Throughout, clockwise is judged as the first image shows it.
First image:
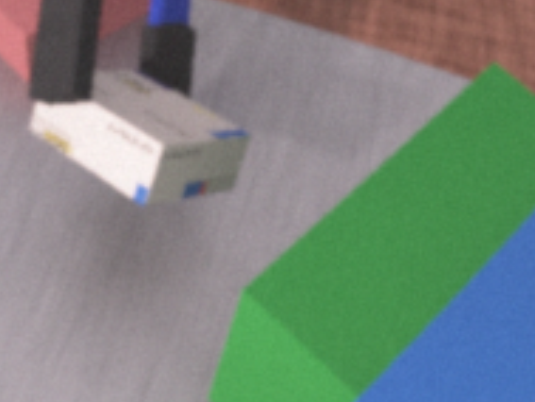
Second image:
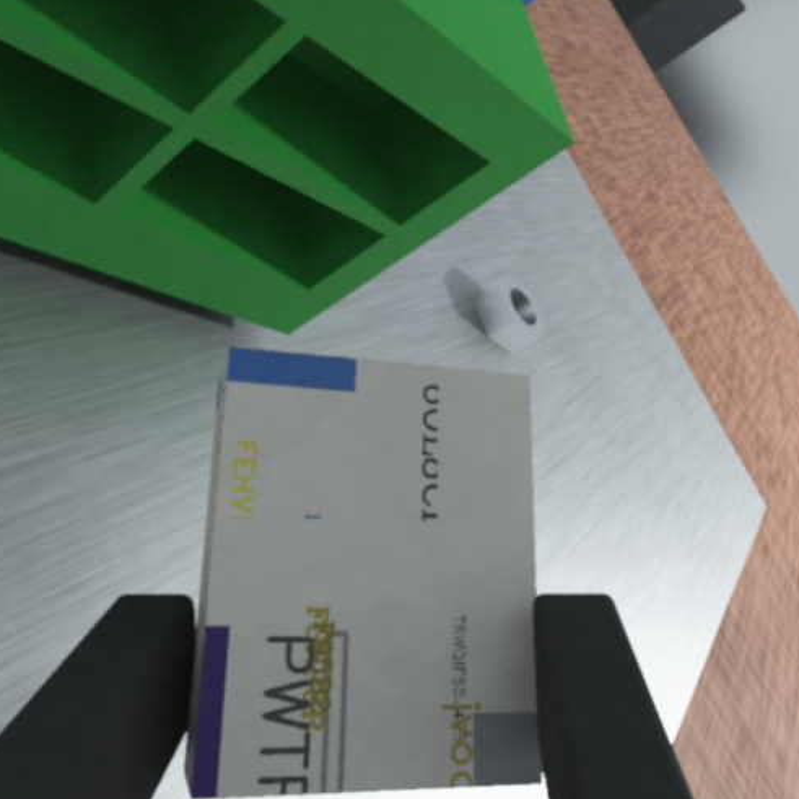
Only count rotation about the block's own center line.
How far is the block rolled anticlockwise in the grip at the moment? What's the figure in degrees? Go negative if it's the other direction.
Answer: 20
